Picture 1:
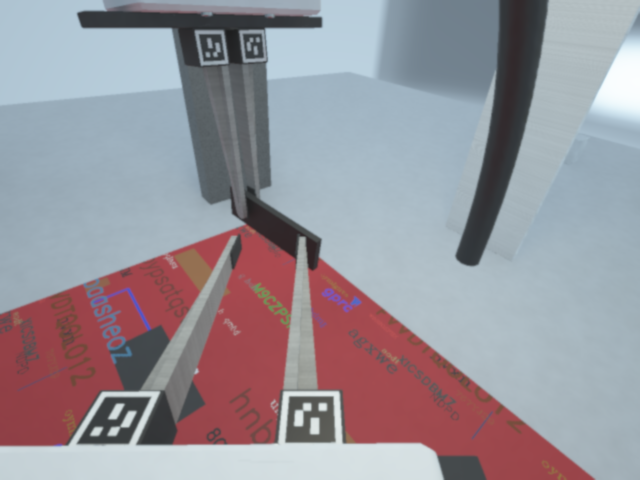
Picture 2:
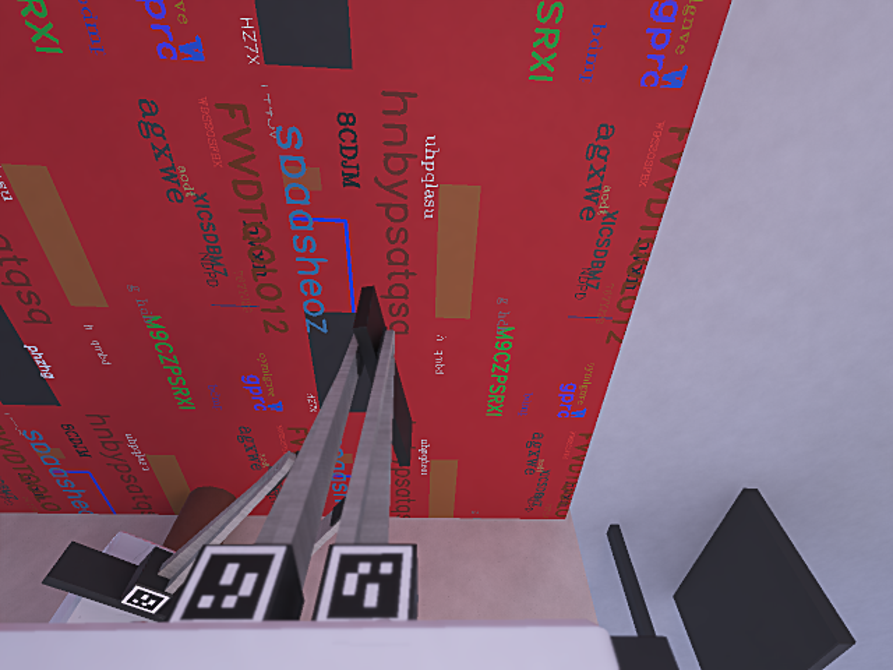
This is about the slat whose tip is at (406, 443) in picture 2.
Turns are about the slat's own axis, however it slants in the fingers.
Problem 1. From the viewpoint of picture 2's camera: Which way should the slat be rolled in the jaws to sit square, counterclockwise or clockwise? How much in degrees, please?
1 deg clockwise
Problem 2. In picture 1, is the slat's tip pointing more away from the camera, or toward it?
toward
